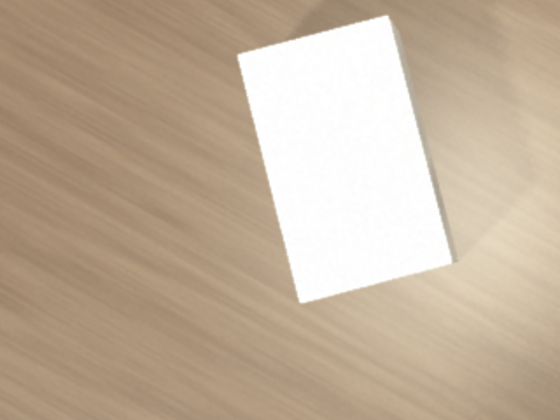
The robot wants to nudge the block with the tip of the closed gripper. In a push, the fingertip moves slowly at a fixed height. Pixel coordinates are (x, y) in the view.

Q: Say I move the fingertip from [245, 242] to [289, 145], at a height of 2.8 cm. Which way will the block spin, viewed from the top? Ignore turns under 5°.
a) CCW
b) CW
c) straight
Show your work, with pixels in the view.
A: In the view, it goes mostly up.
The center of mass is at [351, 161].
The push's line passes left of the center of mass.
Pushing up, left of the center of mass, turns it clockwise.
Answer: b
